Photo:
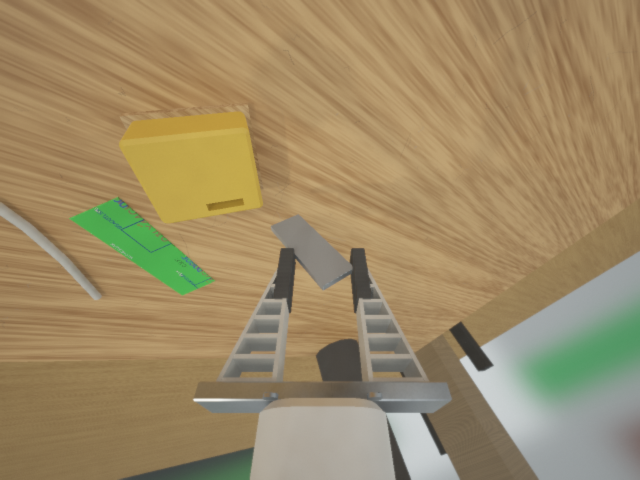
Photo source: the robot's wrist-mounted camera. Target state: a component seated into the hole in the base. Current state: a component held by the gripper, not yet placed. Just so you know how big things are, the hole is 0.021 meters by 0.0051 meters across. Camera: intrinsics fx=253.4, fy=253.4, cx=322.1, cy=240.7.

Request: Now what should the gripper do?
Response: Swing the component's rear end 18.3° left, pivoting on its tip. Shift the component 33.0 mm left and 12.1 mm toward the camera. Then slide it straight in.
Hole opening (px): [225, 204]
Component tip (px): [285, 222]
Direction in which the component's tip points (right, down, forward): [-0.58, -0.56, 0.59]
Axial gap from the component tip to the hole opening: 10.9 mm
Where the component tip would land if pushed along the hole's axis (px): [282, 211]
